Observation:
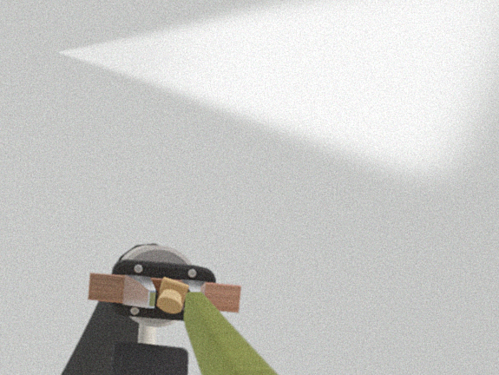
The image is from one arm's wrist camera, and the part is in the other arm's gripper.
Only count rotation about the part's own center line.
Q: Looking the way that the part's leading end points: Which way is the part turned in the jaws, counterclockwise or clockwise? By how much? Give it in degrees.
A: counterclockwise, 13 degrees

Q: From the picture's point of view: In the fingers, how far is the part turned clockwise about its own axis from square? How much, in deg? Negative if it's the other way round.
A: 13

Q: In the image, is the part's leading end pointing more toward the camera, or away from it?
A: toward
